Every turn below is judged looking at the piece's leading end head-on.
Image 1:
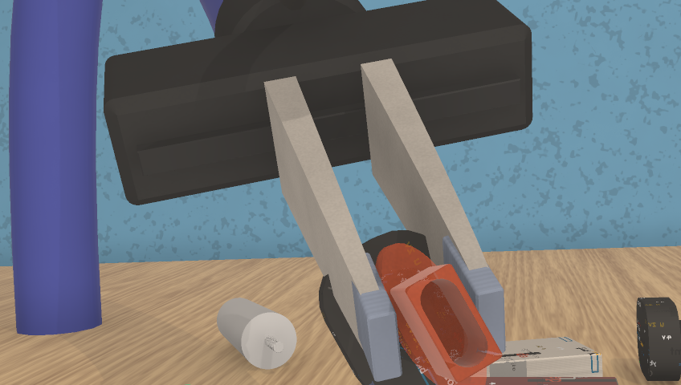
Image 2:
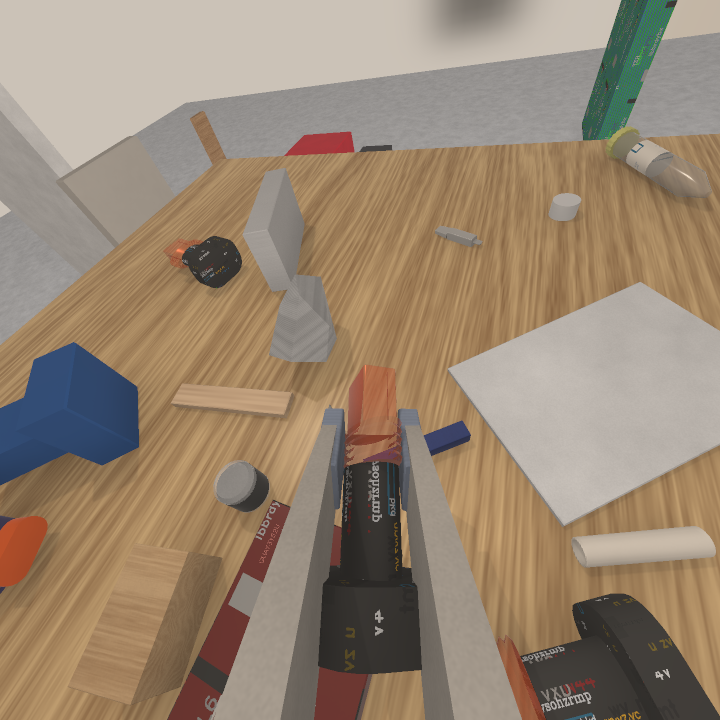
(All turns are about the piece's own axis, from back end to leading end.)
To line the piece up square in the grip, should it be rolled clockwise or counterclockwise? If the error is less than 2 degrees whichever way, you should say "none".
Clockwise
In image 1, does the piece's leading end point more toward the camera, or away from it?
Toward
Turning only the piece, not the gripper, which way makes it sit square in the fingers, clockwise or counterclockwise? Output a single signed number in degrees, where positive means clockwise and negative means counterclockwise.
+17
